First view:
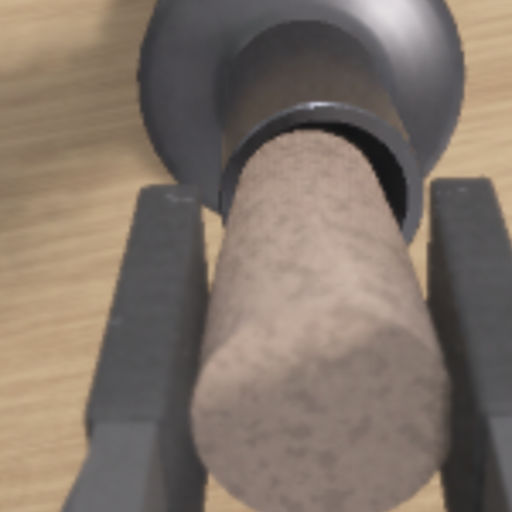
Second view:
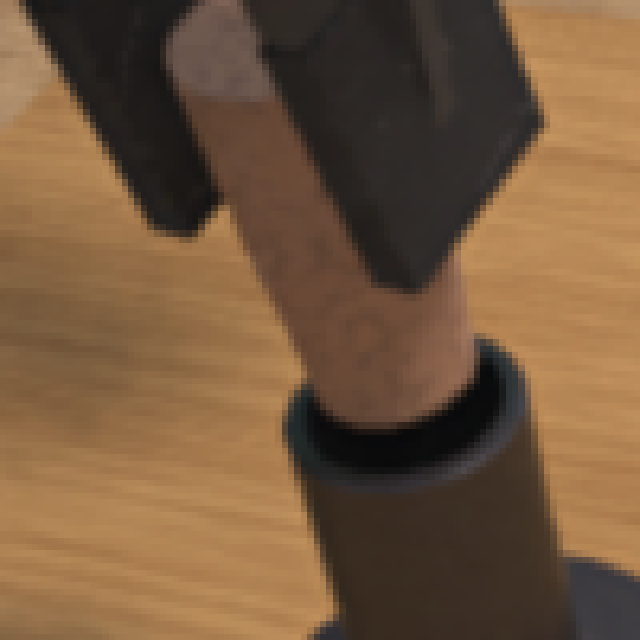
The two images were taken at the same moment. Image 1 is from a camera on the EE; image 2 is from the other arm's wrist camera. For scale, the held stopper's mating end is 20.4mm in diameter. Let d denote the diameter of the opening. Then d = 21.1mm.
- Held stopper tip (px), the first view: (307, 195)
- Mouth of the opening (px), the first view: (322, 201)
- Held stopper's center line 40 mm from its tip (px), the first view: (322, 400)
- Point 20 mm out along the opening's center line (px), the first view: (335, 276)
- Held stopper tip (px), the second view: (396, 369)
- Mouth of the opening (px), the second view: (405, 404)
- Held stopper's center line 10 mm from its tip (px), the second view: (372, 297)
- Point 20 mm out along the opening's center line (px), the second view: (366, 253)
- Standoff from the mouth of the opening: 2.6 mm
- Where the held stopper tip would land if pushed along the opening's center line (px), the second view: (400, 387)
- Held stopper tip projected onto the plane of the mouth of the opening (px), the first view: (306, 187)

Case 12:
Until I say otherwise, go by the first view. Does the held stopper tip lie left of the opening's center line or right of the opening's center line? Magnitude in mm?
Left, 1.7 mm

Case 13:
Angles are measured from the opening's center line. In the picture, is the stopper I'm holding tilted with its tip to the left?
No

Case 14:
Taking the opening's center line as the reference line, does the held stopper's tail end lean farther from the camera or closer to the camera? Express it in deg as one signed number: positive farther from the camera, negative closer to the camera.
2

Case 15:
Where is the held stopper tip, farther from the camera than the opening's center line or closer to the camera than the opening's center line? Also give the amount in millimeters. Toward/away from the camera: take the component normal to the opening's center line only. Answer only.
Closer, 2.2 mm

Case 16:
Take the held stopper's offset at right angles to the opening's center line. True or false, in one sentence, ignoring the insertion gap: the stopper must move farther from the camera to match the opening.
True, it must move farther from the camera.
